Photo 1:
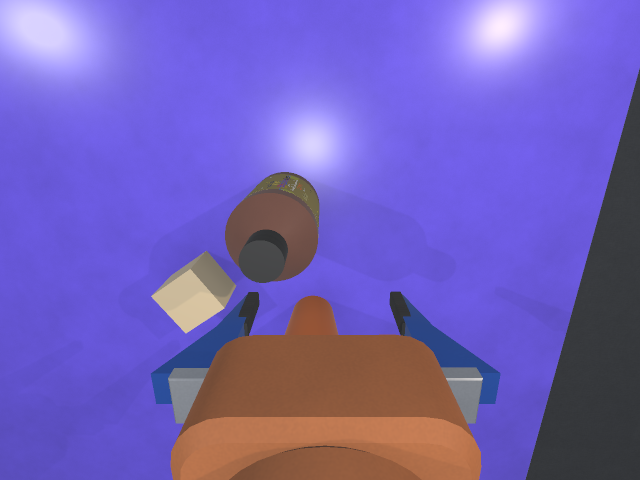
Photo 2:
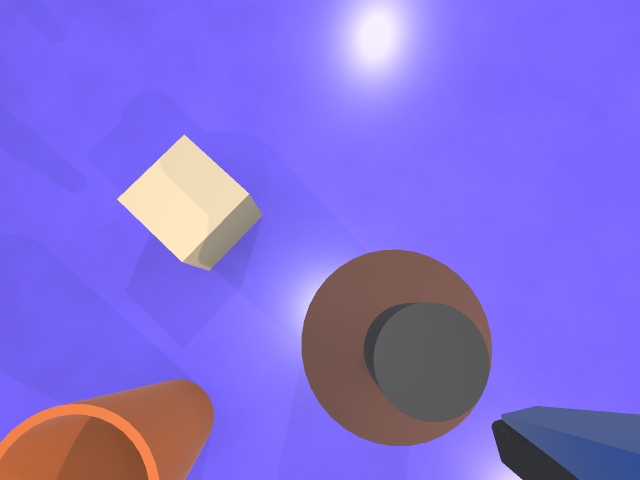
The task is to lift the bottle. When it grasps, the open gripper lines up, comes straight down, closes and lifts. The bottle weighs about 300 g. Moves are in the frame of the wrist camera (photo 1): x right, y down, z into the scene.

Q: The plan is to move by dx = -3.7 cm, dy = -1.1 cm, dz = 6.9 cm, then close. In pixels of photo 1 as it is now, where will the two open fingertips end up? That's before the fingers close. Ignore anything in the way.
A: [222, 266] and [316, 266]

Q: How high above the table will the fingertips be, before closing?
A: 12.5 cm

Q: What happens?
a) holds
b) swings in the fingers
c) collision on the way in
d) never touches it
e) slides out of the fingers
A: e

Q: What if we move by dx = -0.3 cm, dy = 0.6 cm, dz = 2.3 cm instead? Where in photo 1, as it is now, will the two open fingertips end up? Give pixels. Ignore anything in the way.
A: [261, 303] and [376, 302]

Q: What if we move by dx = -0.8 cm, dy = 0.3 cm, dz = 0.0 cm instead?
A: [242, 305] and [373, 305]

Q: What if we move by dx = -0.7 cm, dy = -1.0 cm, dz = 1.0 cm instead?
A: [249, 276] and [372, 276]

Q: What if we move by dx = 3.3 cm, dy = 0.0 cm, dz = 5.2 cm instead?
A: [325, 285] and [426, 284]
